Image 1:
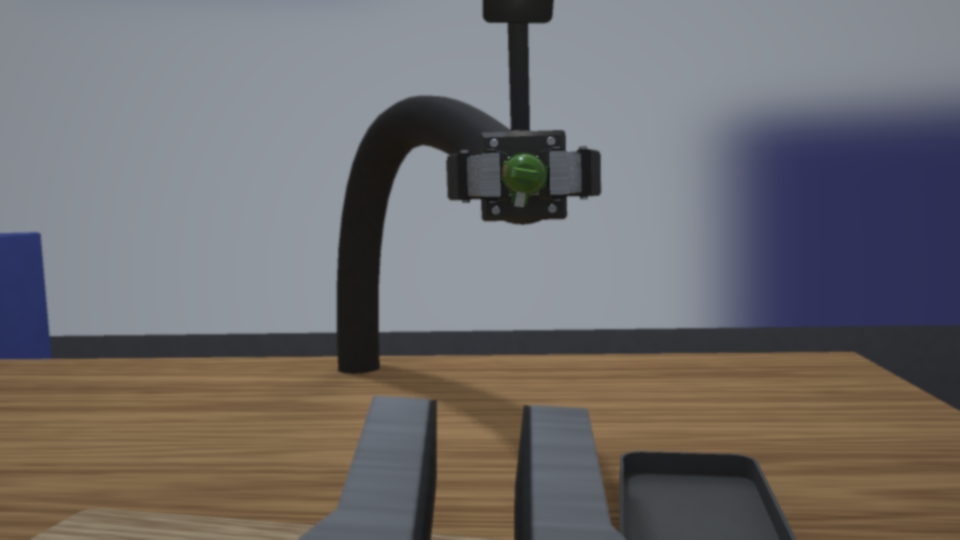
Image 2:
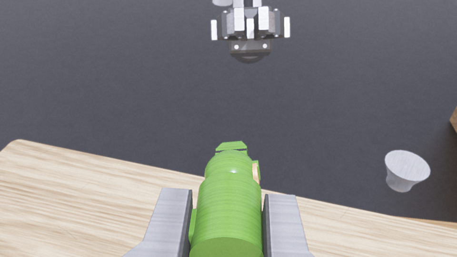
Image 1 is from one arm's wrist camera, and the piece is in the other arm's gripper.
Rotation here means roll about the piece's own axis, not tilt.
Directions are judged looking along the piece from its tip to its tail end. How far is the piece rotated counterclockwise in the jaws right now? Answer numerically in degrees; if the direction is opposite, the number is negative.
-11
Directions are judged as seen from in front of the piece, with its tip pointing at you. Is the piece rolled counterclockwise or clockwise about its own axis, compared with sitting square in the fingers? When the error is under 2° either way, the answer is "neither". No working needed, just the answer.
Clockwise
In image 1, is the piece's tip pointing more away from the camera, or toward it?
Toward
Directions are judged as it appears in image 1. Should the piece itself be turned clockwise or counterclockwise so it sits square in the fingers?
Counterclockwise
